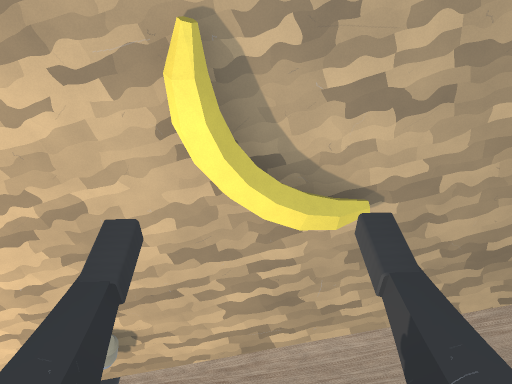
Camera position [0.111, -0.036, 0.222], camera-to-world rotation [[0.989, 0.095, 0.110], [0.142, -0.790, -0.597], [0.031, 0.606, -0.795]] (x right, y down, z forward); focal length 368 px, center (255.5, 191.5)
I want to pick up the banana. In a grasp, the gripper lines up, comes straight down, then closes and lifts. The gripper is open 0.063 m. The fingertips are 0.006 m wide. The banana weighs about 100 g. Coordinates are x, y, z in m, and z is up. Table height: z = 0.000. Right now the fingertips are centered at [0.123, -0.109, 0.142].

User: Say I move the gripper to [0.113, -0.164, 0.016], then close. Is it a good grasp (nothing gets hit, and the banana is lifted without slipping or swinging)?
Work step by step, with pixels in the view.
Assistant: Open fingertips: [171, 157] and [268, 155]
Their height above the table: 0.016 m
Way in: clear.
The fingers overlap it by 0.012 m from their tips.
They meet a corner or a slope.
That's too steep for friction to hold.
Answer: No.

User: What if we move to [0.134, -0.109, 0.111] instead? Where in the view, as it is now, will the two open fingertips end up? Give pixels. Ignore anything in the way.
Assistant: [192, 174] and [365, 170]

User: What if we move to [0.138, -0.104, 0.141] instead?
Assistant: [197, 219] and [411, 214]

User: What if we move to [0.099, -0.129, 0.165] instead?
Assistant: [37, 334] and [272, 327]
